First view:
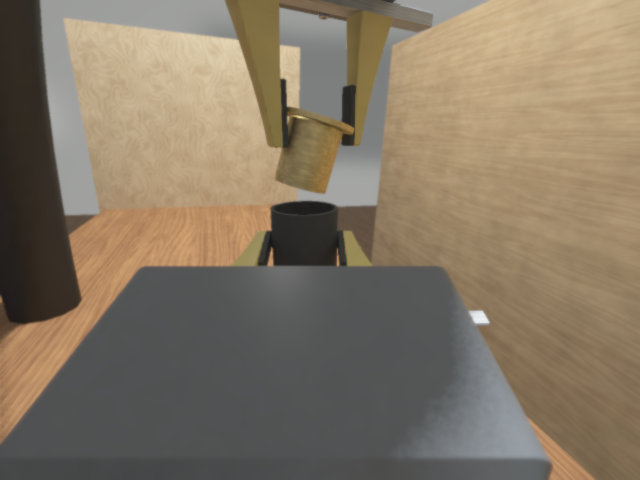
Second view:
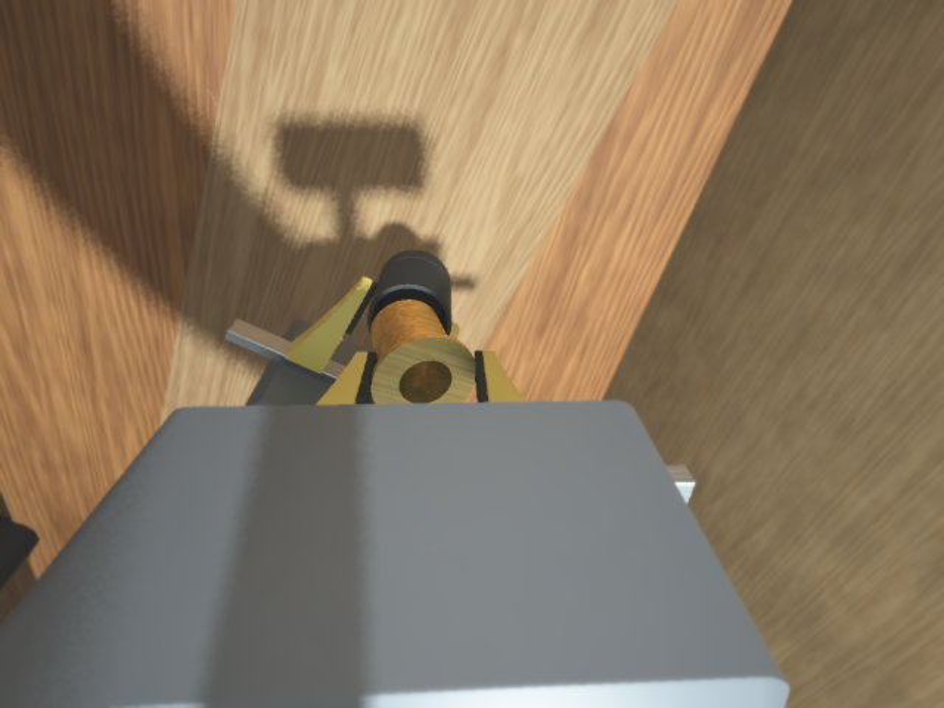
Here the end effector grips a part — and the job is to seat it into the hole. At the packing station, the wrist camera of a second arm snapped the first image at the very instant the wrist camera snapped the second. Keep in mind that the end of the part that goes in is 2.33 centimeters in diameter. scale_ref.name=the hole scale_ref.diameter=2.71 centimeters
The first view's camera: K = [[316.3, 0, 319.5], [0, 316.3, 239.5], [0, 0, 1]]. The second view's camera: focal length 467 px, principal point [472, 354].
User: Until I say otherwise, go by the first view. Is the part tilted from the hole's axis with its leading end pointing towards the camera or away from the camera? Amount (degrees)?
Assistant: towards, 3°

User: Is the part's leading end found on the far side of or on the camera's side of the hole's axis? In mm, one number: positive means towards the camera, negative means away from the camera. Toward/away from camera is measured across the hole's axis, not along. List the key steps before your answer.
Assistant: The first view: leading end at [300, 185], hole at [304, 207]
The second view: leading end at [405, 330], hole at [409, 323]
Let g be the gap along the axis, d the offset away from the first view's camera, and s the offset to the right in the first view
s ≈ -1.7 mm
In the first view it looks 9.4 mm out along the axis: 0.98 g + 0.22 d = 9.4
In the second view it looks 2.5 mm out along the axis: 0.46 g - 0.85 d + 0.26 s = 2.5
Solving: g = 9.2 mm, d = 1.5 mm
Answer: -1.5

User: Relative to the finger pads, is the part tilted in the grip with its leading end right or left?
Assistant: left

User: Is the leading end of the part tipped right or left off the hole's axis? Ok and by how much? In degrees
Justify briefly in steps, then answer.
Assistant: Leading end at [300, 185]
20 mm back along its center line: [312, 140]
If it were straight, that would be at [299, 138]
The difference has a component of 13.2 px right
At about 2.37 px/mm, that's 13.2 / 2.37 = 5.6 mm
Its back end leans asin(5.6 / 20) = 16° that way, so its leading end points left
Answer: left, 16°
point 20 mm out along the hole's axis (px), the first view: [303, 161]
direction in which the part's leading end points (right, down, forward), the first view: [-0.28, 0.93, 0.25]
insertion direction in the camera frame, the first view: [0.00, 0.95, 0.32]
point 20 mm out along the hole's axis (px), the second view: [405, 352]
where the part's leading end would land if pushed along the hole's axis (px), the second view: [407, 317]
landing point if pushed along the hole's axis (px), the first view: [300, 206]

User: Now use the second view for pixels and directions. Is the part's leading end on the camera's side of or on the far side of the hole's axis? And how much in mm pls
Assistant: camera's side, 2.1 mm

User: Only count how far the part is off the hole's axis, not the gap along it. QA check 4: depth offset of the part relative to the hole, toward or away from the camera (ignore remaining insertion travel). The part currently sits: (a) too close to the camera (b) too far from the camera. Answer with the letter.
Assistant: a

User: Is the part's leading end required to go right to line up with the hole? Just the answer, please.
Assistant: yes

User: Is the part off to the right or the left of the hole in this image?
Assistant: The left
